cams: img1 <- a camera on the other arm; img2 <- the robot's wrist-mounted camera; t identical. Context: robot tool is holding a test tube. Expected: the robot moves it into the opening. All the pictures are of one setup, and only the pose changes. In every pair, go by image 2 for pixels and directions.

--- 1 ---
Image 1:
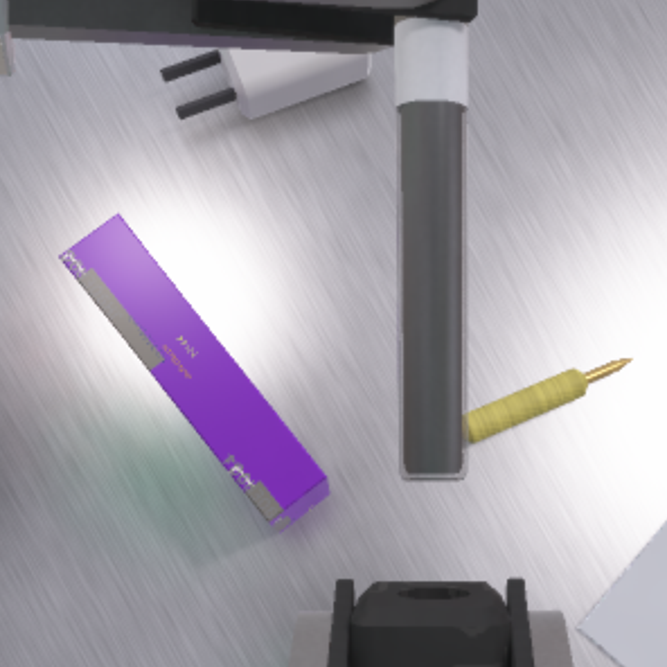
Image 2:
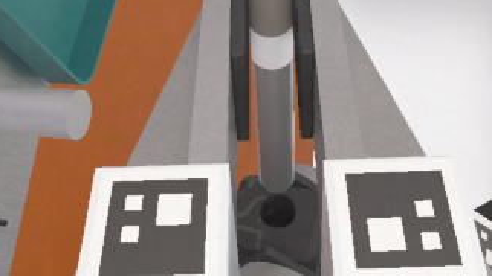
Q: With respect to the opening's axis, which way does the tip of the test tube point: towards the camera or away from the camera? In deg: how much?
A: 0°
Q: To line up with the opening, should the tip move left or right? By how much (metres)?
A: 0.0000 m
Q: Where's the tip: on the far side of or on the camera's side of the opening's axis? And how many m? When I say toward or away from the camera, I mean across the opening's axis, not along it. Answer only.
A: 0.0000 m
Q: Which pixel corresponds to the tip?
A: [276, 177]
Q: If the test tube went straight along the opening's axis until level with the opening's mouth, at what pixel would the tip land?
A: [277, 210]

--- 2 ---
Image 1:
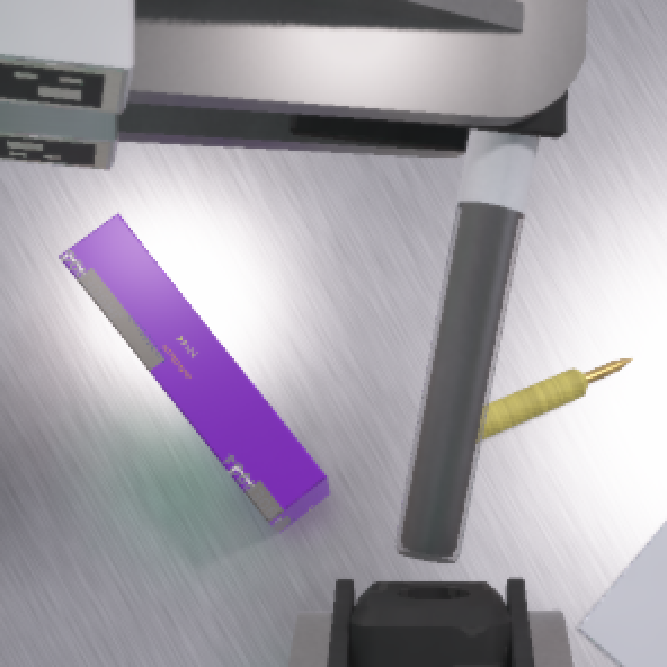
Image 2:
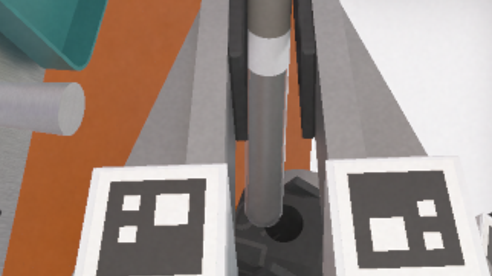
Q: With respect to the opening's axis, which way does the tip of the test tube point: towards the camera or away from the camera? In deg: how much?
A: 10° towards
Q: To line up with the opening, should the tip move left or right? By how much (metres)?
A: 0.0045 m right
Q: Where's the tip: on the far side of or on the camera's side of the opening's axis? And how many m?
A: 0.0005 m to the far side
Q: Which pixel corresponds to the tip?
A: [263, 212]
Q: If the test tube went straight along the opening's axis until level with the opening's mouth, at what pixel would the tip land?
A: [264, 221]

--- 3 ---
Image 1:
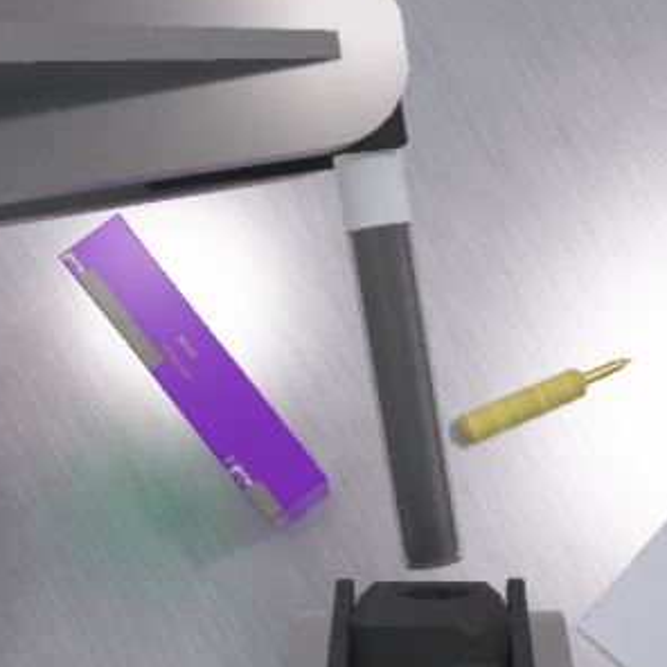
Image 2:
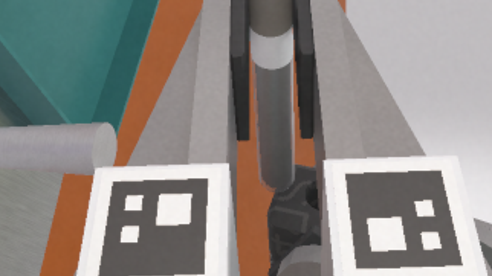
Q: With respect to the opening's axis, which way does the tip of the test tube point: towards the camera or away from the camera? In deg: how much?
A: 10° away
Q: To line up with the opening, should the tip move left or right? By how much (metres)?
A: 0.0109 m right
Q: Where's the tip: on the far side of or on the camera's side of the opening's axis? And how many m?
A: 0.0032 m to the far side
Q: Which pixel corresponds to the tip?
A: [276, 177]
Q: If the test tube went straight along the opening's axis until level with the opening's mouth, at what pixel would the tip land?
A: [277, 184]

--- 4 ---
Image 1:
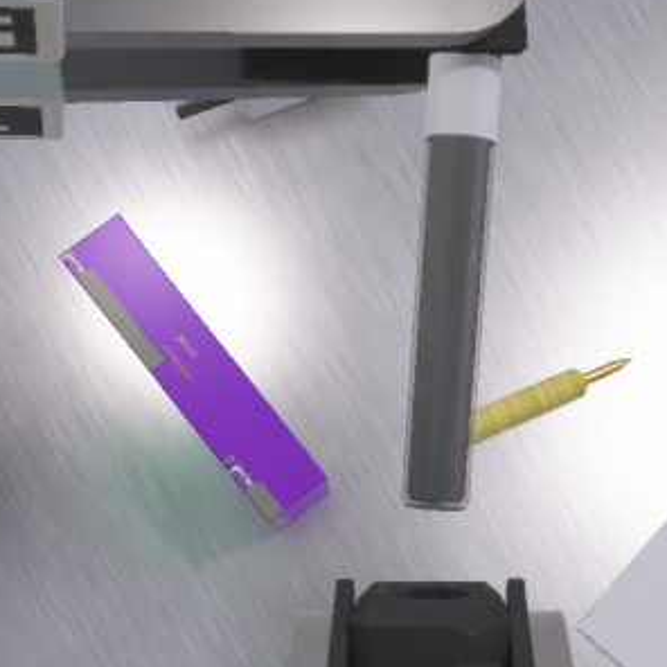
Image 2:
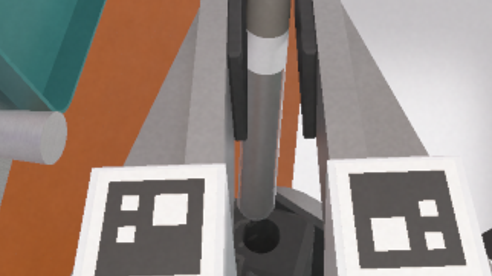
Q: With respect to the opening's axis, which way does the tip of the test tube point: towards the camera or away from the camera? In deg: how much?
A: 4° towards
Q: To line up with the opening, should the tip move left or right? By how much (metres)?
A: 0.0013 m right
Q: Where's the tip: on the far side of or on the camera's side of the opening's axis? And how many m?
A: 0.0006 m to the far side
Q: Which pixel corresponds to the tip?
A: [255, 205]
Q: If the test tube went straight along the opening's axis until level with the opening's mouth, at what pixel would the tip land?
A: [255, 233]

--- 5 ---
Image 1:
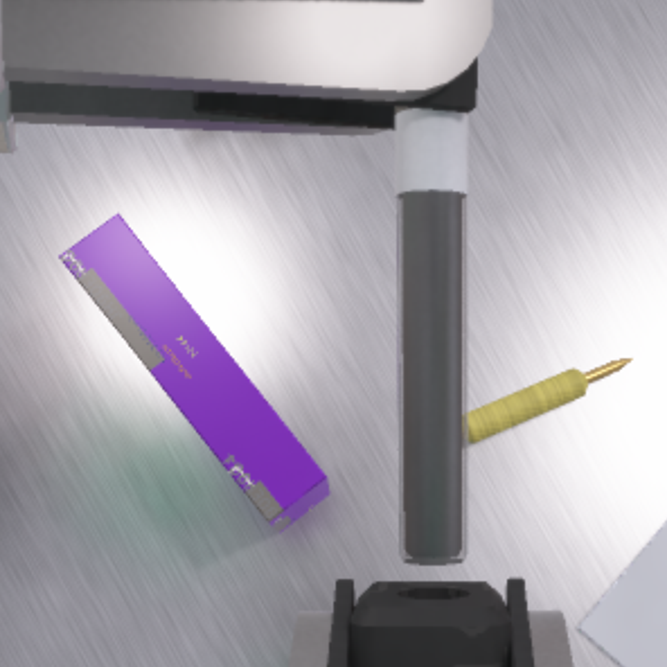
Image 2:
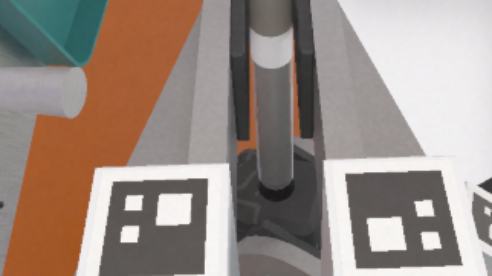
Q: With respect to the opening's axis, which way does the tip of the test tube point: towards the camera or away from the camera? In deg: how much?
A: 0°
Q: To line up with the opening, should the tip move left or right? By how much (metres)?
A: 0.0000 m
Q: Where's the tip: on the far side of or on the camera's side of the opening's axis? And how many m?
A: 0.0000 m
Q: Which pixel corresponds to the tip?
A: [275, 174]
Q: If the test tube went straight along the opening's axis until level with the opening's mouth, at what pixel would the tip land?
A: [276, 184]
